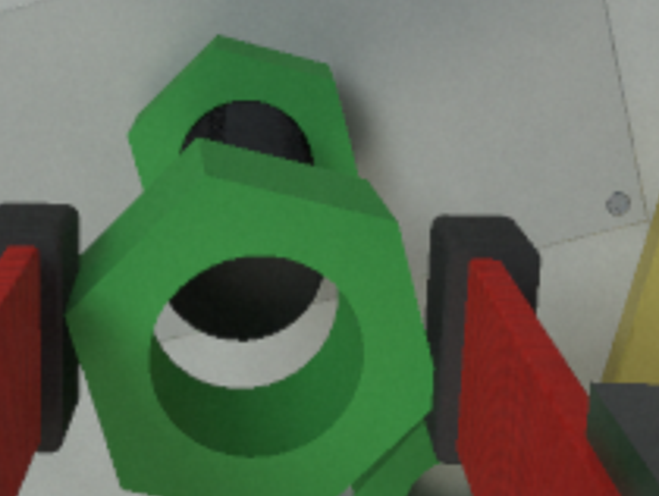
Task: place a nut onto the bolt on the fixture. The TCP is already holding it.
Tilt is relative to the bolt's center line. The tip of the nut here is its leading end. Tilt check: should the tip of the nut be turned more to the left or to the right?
right

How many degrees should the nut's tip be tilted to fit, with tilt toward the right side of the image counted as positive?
5.3°

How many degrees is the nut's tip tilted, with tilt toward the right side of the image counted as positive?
-5.3°

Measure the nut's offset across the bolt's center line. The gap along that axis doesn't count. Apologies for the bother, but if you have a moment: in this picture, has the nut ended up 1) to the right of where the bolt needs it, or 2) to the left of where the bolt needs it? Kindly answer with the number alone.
1

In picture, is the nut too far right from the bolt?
Yes

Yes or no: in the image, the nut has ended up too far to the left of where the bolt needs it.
No

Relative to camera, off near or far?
Far

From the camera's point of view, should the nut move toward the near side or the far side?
Toward the near side.
